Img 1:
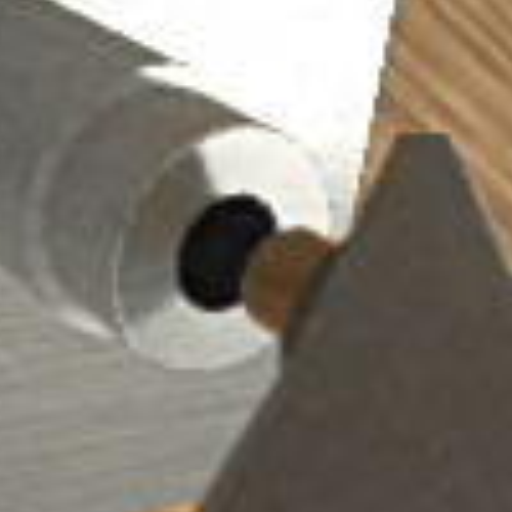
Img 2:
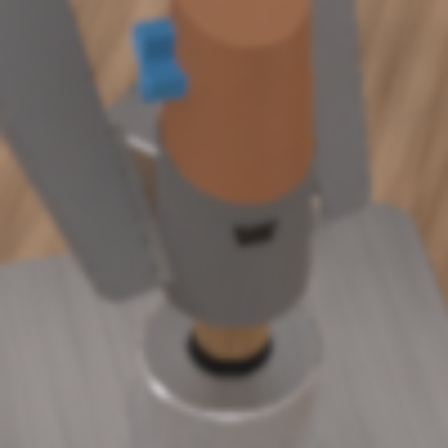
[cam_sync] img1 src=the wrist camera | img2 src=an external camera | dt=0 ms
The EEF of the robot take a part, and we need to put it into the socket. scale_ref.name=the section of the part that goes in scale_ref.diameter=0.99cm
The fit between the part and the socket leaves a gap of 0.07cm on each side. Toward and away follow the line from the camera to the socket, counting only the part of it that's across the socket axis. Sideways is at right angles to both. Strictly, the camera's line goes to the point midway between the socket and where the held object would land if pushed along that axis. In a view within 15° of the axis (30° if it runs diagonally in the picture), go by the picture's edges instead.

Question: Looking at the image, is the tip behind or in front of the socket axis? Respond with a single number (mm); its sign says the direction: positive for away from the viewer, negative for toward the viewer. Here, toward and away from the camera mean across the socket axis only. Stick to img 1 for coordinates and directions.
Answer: 2.1

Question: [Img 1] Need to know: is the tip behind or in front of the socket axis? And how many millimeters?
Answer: Behind, 2.1 mm

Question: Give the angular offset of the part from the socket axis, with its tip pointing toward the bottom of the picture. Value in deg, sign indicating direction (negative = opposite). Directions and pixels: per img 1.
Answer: 0

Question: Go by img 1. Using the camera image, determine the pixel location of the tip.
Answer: (283, 276)

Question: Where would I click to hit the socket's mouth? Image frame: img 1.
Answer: (229, 253)

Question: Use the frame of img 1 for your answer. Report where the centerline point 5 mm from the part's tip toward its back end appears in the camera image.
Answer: (318, 297)

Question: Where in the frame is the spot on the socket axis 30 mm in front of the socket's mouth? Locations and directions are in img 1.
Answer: (460, 393)

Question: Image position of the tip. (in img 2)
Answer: (231, 332)

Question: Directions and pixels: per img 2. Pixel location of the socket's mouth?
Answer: (229, 345)

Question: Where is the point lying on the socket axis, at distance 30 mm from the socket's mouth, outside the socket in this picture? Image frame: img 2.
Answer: (232, 192)

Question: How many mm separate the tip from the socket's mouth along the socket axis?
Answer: 5.4 mm

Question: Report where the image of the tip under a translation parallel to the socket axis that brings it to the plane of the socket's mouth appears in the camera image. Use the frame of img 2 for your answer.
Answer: (231, 358)

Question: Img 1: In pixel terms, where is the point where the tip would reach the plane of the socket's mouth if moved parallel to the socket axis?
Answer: (247, 254)
